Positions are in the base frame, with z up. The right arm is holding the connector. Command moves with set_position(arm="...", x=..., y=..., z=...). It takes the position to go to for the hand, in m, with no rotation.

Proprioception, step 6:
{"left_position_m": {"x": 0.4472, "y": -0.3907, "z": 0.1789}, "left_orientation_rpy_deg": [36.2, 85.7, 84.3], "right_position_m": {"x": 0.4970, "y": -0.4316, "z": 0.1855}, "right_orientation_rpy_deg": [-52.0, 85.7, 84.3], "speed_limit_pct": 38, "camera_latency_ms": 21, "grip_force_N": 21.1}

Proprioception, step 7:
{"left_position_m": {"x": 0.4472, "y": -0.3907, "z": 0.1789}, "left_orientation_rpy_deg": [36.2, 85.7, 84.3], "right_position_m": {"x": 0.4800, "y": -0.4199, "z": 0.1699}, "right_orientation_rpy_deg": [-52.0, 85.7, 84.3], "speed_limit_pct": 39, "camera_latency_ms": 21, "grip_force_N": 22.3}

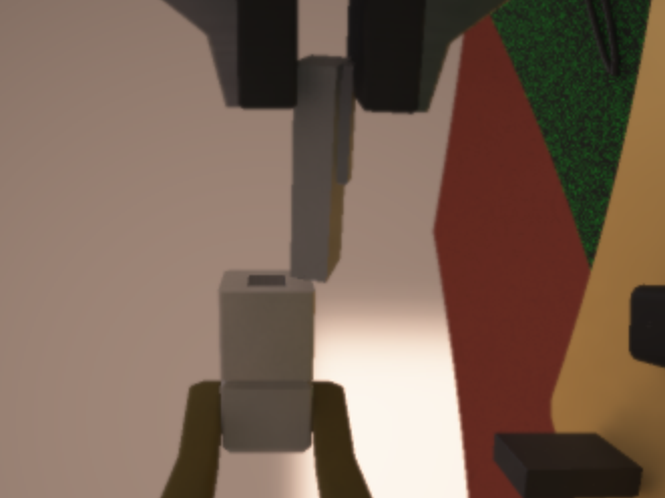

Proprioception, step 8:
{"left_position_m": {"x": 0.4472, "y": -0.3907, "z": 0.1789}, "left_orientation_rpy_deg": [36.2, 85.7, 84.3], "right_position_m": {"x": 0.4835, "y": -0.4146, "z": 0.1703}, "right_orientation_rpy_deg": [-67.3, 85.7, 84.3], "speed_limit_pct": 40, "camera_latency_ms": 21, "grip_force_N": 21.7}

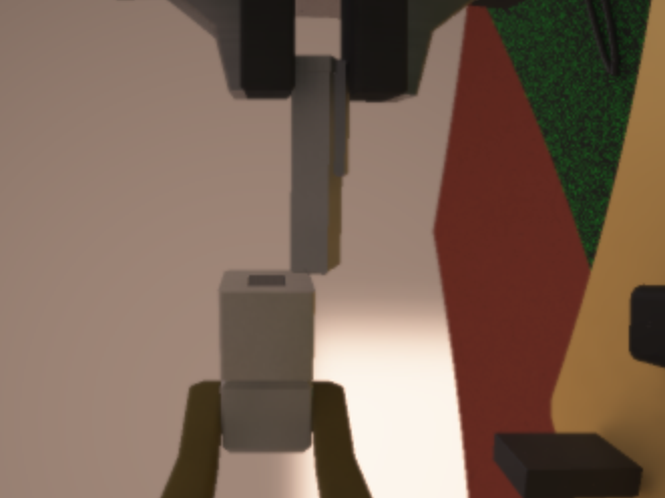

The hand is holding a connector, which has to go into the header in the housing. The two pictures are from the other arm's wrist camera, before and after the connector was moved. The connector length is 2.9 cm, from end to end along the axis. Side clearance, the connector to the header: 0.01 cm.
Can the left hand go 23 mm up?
set_position(arm="left", x=0.4472, y=-0.3907, z=0.2019)

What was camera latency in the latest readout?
21 ms
